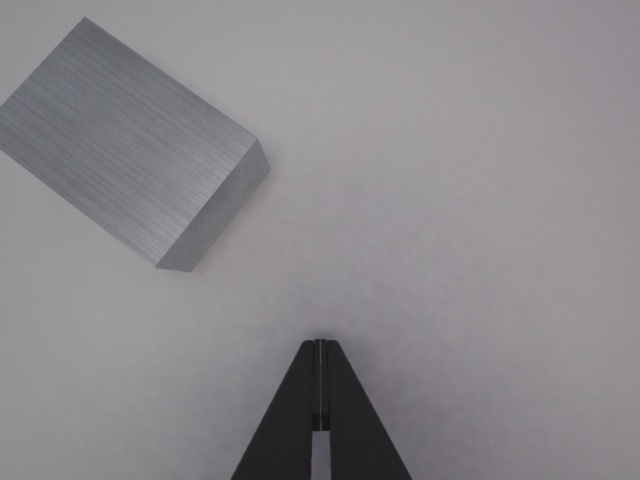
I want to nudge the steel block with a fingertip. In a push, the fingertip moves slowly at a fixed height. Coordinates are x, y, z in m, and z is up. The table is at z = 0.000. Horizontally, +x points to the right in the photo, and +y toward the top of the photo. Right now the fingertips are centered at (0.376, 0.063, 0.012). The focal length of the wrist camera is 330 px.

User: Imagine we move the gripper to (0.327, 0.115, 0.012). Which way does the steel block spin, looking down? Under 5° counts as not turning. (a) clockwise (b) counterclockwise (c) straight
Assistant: c

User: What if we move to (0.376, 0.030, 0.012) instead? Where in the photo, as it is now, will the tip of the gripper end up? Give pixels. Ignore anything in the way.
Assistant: (320, 453)

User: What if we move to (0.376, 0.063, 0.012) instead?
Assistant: (320, 346)
